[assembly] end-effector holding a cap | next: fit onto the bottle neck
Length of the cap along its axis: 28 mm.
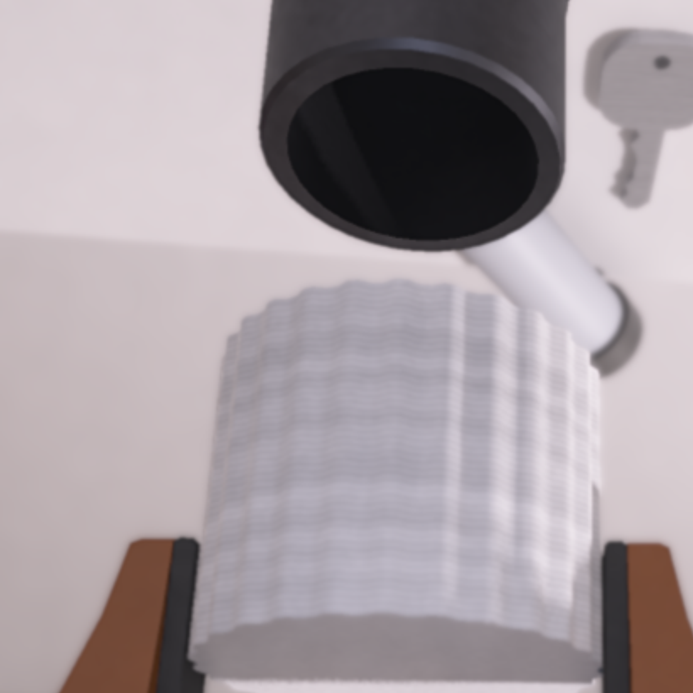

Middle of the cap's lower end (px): [414, 387]
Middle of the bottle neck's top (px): [414, 163]
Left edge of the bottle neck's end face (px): [265, 147]
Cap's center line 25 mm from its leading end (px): [402, 642]
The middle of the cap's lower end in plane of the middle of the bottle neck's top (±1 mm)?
No
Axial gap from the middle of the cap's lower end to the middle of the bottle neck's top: 18 mm
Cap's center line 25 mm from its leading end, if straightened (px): [402, 642]
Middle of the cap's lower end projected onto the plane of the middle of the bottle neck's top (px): [422, 222]
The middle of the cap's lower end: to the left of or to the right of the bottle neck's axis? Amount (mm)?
Right, 1 mm
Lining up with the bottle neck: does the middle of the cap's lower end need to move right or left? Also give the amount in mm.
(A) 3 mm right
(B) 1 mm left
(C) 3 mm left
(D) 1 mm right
B
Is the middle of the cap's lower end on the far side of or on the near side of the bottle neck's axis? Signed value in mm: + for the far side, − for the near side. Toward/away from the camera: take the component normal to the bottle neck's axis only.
+8
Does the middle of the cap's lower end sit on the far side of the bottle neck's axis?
Yes
